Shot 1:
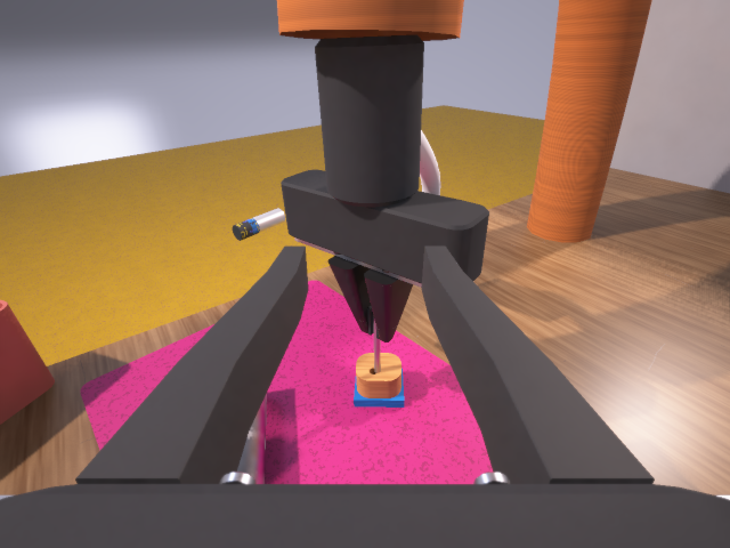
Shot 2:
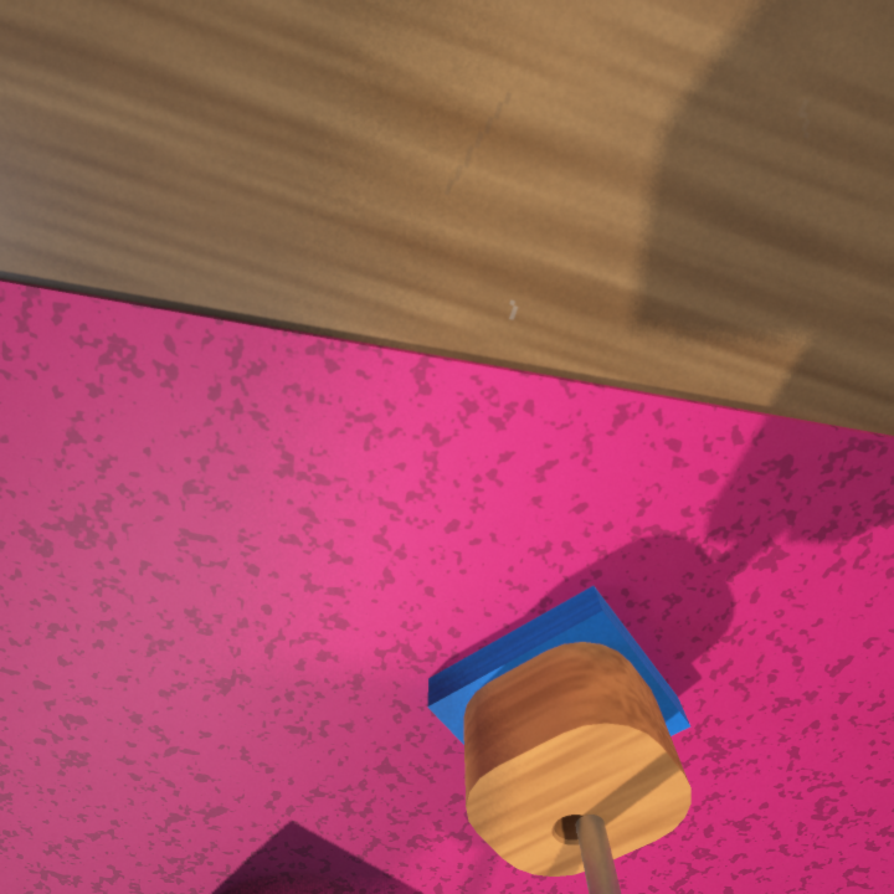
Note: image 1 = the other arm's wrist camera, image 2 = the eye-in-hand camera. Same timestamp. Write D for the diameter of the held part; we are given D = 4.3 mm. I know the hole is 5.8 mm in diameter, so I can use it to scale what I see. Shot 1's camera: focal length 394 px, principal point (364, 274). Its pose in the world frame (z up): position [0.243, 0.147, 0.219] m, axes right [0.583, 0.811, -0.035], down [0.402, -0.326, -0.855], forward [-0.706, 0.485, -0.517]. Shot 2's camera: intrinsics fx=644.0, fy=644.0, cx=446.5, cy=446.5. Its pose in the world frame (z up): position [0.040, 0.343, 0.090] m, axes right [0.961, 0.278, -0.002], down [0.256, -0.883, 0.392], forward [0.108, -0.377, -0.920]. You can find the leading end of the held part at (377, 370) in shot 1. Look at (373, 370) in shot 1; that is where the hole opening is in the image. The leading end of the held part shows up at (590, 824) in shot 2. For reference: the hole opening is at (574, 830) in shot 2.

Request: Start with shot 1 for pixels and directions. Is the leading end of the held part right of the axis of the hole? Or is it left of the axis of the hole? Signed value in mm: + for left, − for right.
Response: -2.6
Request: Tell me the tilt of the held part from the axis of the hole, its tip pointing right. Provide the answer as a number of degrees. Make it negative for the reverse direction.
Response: 0
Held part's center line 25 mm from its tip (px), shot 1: (376, 342)
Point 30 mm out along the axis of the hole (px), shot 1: (372, 336)
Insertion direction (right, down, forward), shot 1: [0.04, 0.86, 0.52]
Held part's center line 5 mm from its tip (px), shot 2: (597, 857)
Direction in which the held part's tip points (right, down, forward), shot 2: [0.00, -0.39, 0.92]
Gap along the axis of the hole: 0.1 mm
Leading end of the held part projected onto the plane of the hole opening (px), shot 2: (589, 823)
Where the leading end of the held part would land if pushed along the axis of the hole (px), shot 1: (377, 370)
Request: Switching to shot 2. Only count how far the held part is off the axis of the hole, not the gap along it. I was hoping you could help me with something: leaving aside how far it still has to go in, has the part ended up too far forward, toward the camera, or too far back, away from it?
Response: forward
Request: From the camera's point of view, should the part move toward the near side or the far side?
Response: Toward the far side.
